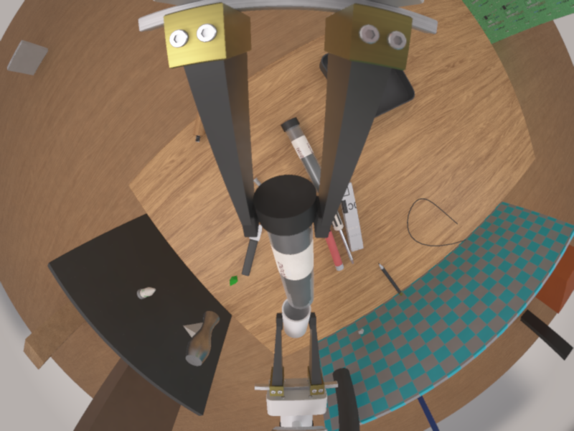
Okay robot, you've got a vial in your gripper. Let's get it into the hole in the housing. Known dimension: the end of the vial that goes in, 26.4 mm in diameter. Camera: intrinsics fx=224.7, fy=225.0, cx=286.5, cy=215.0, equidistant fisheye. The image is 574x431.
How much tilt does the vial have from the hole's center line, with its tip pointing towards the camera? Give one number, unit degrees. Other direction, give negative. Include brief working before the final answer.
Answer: If it were straight, the vial would be seen about 24° from end-on
It's seen about 21° from end-on
Its tail end leans 24 - 21 = 3° towards the camera, so its tip points away from the camera
So: -3
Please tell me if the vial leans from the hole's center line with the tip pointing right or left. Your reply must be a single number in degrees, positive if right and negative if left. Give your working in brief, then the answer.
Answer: Tip at [300, 296]
50 mm back along its center line: [297, 274]
If it were straight, that would be at [302, 271]
The difference has a component of 5.5 px left
At about 1.25 px/mm, that's 5.5 / 1.25 = 4.4 mm
Its tail end leans asin(4.4 / 50) = 5° that way, so its tip points right
So: 5
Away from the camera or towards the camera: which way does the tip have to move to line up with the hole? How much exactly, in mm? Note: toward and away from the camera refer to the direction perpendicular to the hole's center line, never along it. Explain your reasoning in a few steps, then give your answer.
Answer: Tip at [300, 296], hole at [296, 308]
Gap along the axis ≈ 20.8 mm
Pushed straight in, it lands at [299, 304]
Its miss has a component of 4.1 px away from the camera
Scale that way ≈ 0.86 px/mm
Offset = 4.1 / 0.86 = 4.8 mm
So: towards, 4.8 mm
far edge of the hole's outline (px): [297, 297]
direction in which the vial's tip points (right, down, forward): [0.11, 0.66, 0.74]
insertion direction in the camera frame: [0.01, 0.70, 0.71]
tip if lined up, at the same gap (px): [296, 301]
